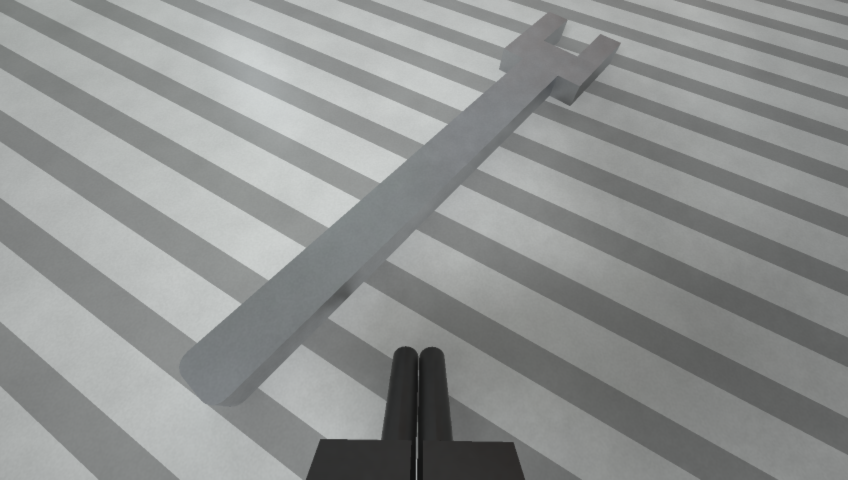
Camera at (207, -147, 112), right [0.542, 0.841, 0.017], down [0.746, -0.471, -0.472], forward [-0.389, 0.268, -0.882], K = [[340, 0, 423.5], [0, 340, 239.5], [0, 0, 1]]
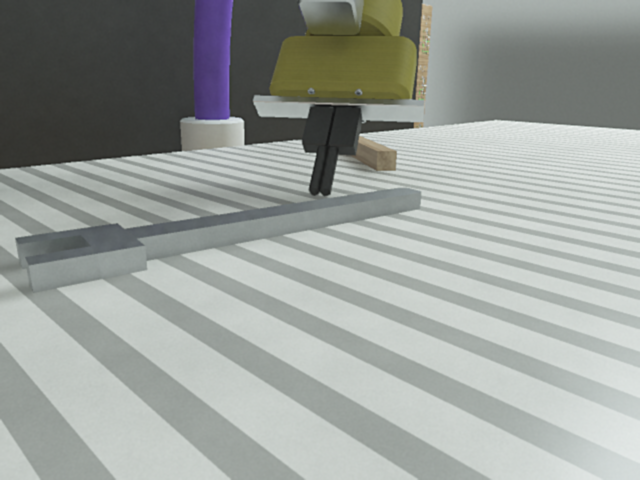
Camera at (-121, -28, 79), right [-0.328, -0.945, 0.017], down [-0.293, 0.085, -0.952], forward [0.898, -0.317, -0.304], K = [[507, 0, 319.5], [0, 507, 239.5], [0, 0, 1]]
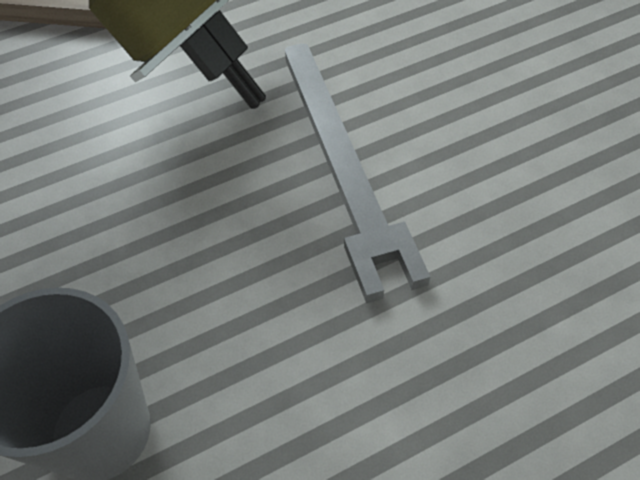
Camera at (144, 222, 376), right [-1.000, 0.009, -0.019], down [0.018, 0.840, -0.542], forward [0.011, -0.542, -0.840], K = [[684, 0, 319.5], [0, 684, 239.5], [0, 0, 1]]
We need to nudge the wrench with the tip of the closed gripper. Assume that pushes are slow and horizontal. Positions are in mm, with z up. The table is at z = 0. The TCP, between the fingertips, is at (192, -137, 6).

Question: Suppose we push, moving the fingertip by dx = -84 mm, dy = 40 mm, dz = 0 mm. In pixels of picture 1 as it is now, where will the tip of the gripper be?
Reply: (392, 132)

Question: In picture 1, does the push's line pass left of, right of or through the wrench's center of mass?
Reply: Left of it

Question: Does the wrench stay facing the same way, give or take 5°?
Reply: No.
